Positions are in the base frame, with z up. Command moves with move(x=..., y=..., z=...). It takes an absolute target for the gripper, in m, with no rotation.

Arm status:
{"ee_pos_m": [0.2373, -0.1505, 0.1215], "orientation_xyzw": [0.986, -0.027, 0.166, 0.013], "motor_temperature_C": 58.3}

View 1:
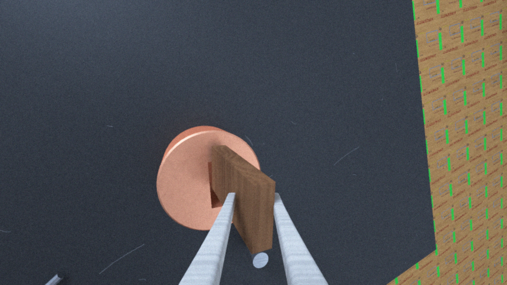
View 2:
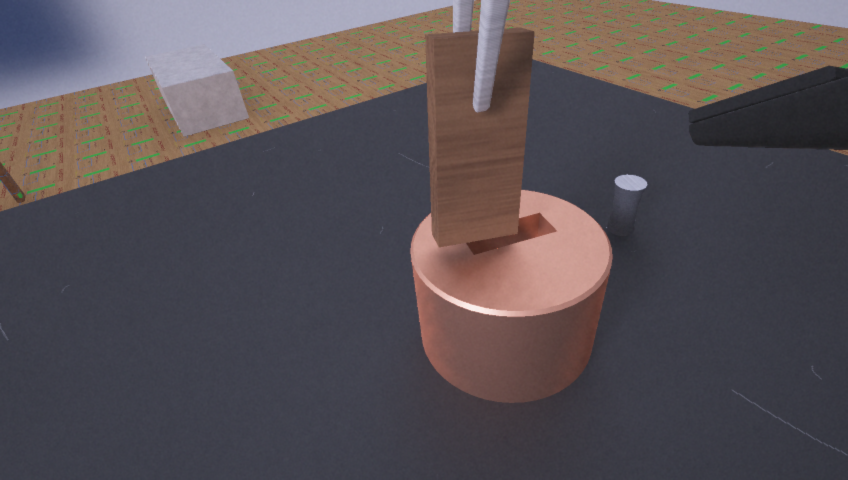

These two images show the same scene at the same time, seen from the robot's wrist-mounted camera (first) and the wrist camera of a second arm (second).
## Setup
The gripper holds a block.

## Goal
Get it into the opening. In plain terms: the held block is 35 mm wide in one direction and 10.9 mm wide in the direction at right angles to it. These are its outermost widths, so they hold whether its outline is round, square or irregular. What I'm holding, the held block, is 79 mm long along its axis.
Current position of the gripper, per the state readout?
[0.2373, -0.1505, 0.1215]
